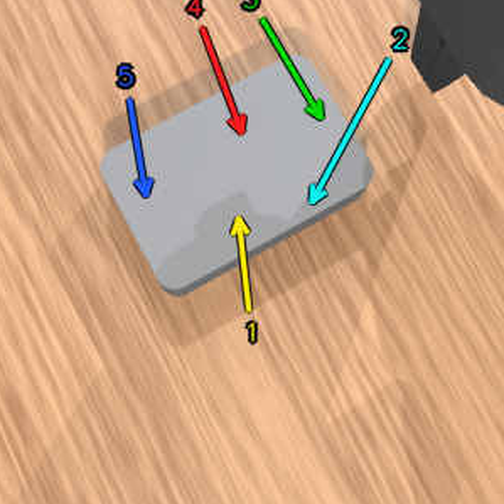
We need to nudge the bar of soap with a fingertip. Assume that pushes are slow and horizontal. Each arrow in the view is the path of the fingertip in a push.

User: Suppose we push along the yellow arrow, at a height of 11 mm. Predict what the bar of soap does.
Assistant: It slides along with almost no turn.

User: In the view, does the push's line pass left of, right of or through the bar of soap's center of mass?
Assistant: Through it

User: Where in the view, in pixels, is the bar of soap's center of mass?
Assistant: (236, 176)

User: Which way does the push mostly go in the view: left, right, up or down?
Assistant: up

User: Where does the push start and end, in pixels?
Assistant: From (248, 309) to (238, 219)
